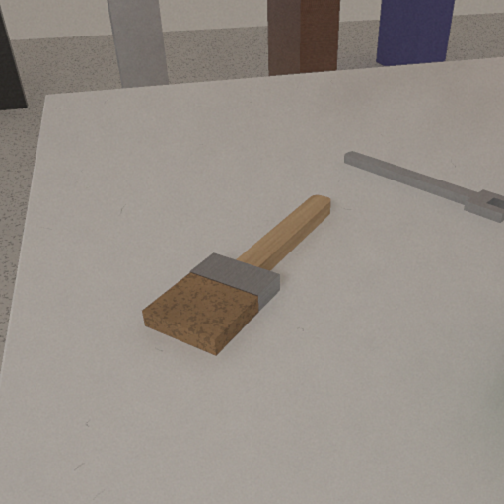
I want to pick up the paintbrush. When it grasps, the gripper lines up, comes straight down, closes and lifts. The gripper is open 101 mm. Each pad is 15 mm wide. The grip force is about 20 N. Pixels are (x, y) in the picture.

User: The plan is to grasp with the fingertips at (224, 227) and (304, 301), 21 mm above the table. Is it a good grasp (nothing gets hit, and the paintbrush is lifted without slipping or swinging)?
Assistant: No
